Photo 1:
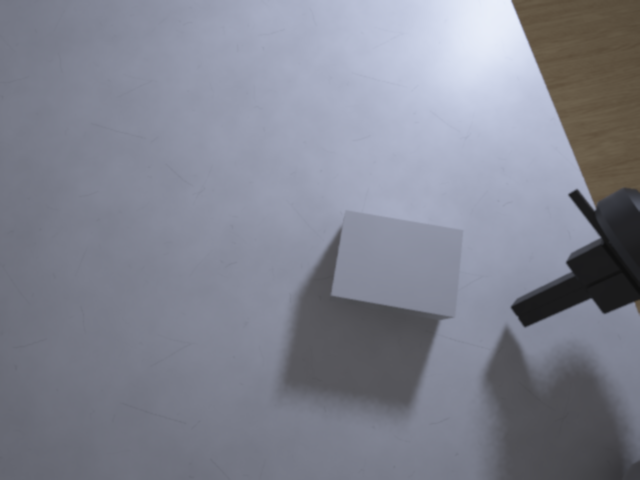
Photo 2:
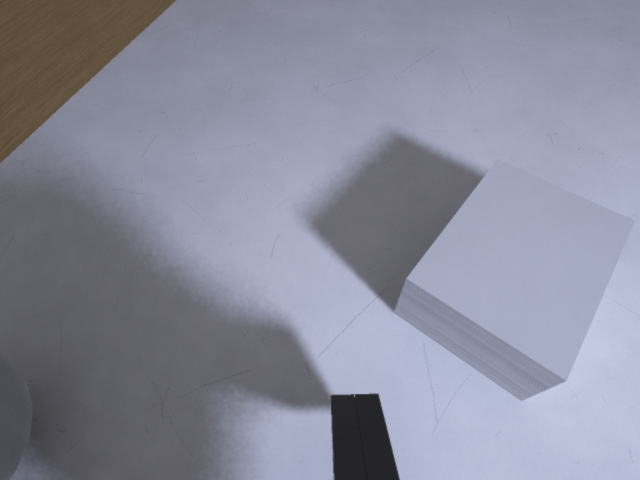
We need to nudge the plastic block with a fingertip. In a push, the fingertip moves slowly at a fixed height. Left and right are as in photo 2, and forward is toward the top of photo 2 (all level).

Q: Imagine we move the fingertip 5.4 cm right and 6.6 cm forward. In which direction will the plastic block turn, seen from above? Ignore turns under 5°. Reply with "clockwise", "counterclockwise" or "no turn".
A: clockwise
